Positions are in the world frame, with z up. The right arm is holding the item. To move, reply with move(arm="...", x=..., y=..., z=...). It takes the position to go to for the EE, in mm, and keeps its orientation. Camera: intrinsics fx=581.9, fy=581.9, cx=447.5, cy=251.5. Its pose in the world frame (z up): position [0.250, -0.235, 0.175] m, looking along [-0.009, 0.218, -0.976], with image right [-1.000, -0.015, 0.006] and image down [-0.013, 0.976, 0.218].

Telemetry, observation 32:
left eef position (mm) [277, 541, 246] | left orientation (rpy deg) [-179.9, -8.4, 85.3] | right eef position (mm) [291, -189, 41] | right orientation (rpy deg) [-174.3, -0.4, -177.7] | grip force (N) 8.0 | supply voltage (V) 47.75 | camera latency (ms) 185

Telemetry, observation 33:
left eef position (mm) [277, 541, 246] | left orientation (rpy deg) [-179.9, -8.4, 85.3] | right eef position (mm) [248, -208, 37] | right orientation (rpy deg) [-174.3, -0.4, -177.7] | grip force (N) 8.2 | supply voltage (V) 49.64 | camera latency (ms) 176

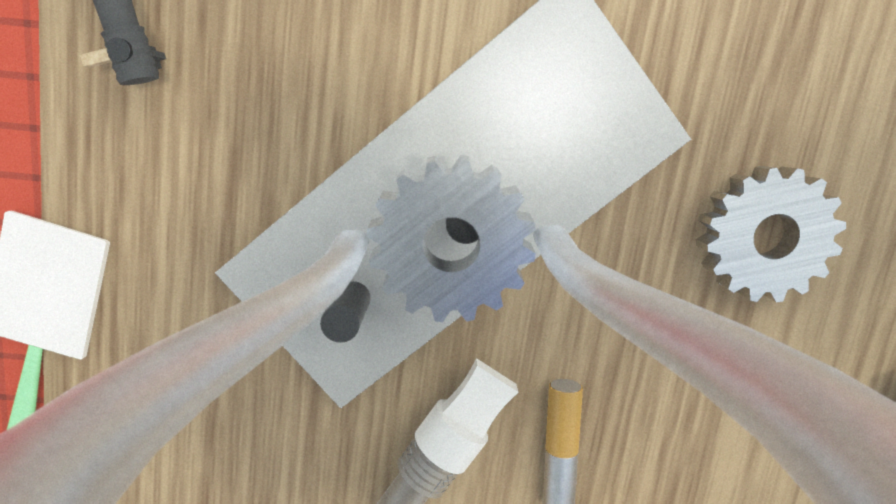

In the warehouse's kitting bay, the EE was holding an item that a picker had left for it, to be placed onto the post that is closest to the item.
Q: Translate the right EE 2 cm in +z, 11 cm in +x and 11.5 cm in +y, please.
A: move(arm="right", x=358, y=-93, z=57)

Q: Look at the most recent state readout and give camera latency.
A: 176 ms

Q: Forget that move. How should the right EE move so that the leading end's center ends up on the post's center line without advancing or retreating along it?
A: move(arm="right", x=244, y=-210, z=37)
